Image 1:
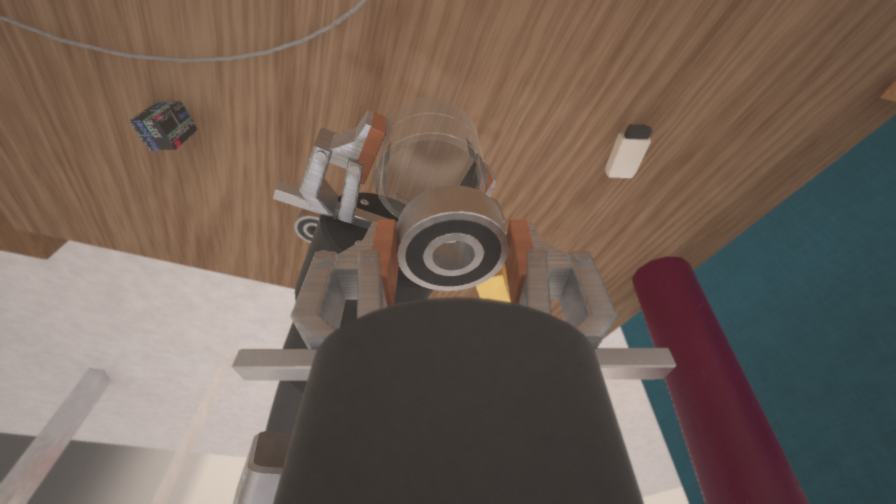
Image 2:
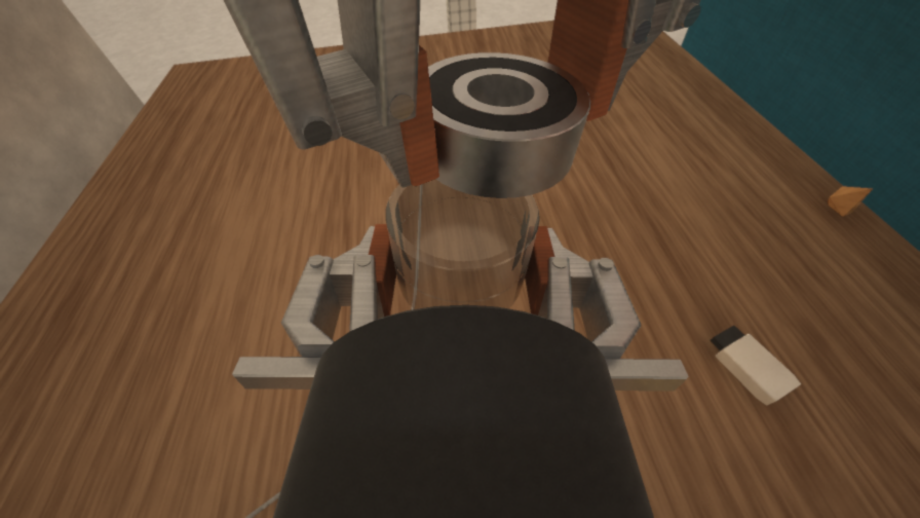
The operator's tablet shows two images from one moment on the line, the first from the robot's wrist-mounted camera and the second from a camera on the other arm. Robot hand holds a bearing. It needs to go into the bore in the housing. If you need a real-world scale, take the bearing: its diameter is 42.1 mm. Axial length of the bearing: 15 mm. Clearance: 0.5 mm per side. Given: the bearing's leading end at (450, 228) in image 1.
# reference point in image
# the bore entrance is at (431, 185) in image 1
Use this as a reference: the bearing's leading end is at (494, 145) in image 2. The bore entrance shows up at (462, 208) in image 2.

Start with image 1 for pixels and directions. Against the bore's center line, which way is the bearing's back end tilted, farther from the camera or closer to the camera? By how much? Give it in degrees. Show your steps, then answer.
If it were straight, the bearing would be seen about 43° from end-on
It's seen about 42° from end-on
Its back end leans 43 - 42 = 1° closer to the camera, so its leading end points farther from the camera
=> closer, 1°
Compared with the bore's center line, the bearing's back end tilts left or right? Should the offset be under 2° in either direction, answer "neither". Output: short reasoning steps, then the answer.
Leading end at (450, 228)
10 mm back along its center line: (452, 246)
If it were straight, that would be at (451, 246)
The difference has a component of 0.5 px right
At about 2.61 px/mm, that's 0.5 / 2.61 = 0.2 mm
Its back end leans asin(0.2 / 10) = 1° that way, so its leading end points left
=> neither
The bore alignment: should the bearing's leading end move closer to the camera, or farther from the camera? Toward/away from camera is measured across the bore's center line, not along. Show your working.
Image 1: leading end at (450, 228), bore at (431, 185)
Image 2: leading end at (494, 145), bore at (462, 208)
Let g be the gap along the axis, d the offset away from image 1's camera, and s the offset to the right in image 1
s ≈ 6.3 mm
In image 1 it looks 17.6 mm out along the axis: 0.58 g + 0.81 d - 0.03 s = 17.6
In image 2 it looks 16.9 mm out along the axis: 0.72 g - 0.58 d + 0.37 s = 16.9
Solving: g = 24.1 mm, d = 4.7 mm
=> closer
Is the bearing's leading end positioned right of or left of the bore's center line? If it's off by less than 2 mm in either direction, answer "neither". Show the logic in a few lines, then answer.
Leading end at (450, 228), bore at (431, 185)
Gap along the axis ≈ 24.0 mm
Pushed straight in, it lands at (446, 192)
Its miss has a component of 14.3 px right
Scale that way ≈ 2.25 px/mm
Offset = 14.3 / 2.25 = 6.4 mm
=> right
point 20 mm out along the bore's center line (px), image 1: (433, 214)
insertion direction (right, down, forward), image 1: [-0.06, -0.72, 0.69]
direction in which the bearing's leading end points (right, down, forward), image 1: [-0.08, -0.71, 0.70]
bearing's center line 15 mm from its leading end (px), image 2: (500, 90)
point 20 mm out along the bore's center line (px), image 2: (464, 156)
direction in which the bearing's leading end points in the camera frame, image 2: [-0.03, 0.63, 0.77]
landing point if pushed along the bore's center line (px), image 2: (487, 210)
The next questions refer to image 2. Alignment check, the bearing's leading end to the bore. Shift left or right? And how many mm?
left, 7.9 mm
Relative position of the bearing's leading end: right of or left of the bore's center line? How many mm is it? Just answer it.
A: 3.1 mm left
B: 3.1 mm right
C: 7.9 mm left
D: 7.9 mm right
D
